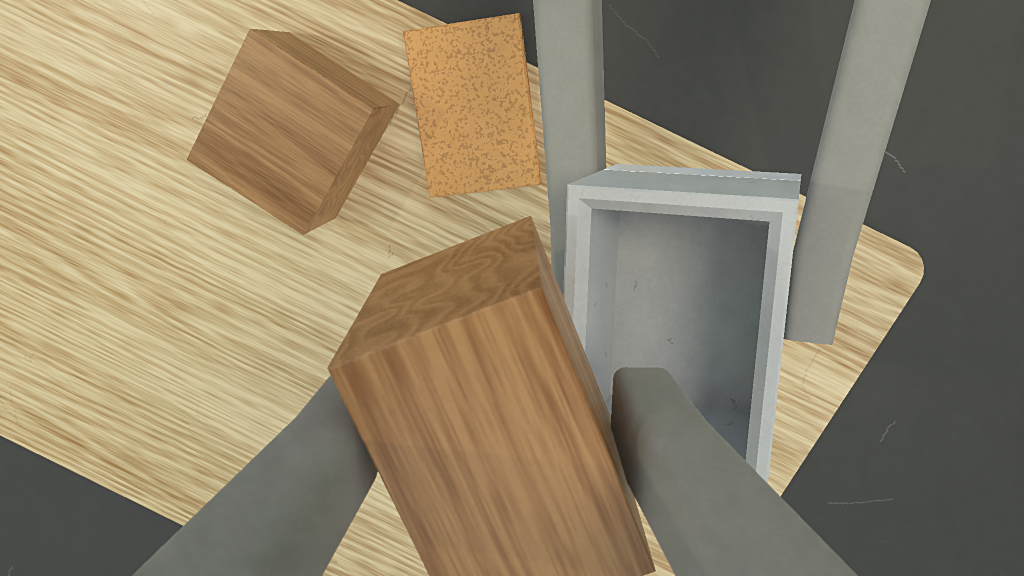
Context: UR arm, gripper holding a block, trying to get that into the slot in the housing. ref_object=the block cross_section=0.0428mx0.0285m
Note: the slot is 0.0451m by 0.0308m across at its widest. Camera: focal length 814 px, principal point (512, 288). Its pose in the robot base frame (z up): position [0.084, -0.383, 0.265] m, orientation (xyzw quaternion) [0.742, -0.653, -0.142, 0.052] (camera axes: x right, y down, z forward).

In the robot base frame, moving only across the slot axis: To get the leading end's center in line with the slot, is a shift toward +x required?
Yes
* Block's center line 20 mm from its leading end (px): (499, 394)
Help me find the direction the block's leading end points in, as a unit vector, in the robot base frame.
[-0.01, 0.15, -0.99]
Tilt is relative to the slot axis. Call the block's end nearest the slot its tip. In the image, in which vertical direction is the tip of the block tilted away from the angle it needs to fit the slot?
Up
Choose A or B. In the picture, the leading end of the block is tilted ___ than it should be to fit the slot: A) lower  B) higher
B
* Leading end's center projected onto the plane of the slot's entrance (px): (514, 338)
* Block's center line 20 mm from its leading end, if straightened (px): (457, 388)
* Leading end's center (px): (500, 350)
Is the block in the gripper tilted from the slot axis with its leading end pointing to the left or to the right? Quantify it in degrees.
20° left
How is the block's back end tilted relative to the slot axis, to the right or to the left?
Right
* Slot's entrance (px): (666, 341)
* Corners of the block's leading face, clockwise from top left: (381, 273), (530, 215), (613, 423), (473, 474)
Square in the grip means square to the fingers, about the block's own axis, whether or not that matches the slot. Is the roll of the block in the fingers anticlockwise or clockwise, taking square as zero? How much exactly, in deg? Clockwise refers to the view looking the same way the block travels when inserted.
22° anticlockwise
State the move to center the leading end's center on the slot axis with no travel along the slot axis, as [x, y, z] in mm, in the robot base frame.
[5.9, -27.8, 5.6]
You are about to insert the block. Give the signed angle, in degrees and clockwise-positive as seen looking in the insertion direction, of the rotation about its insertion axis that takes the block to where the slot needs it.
+22°
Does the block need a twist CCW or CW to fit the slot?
It needs a 22° twist CW.
